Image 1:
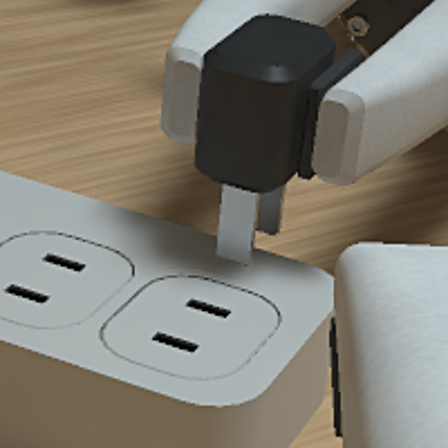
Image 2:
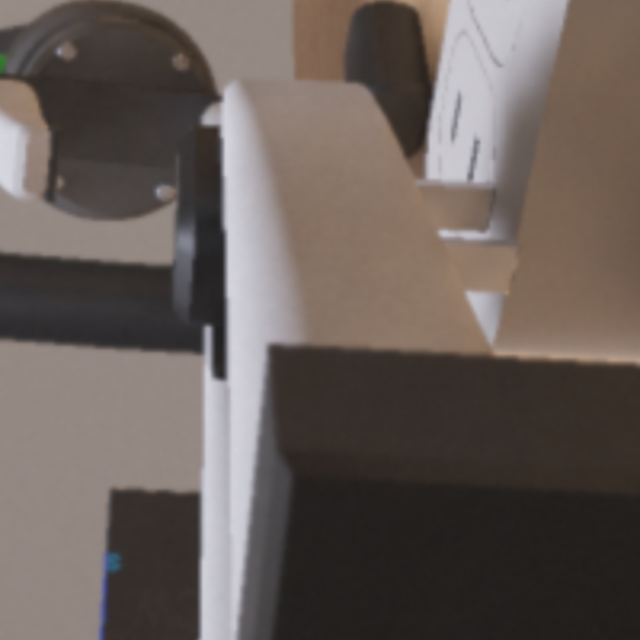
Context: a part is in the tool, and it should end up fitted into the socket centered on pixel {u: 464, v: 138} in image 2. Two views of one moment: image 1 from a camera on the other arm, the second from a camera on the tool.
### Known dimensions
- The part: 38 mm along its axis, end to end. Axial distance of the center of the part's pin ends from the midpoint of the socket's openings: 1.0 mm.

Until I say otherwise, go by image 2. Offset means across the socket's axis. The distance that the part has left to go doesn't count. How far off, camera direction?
25.8 mm too close to the camera.
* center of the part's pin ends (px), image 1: [248, 245]
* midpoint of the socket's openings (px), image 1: [192, 325]
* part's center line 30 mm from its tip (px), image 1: [266, 87]
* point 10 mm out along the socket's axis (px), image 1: [197, 272]
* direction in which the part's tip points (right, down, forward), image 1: [-0.09, 0.80, 0.59]
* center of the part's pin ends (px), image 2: [502, 236]
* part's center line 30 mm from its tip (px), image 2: [246, 223]
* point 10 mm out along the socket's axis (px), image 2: [391, 135]
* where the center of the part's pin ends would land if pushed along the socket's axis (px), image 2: [511, 237]
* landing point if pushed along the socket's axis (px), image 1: [247, 250]
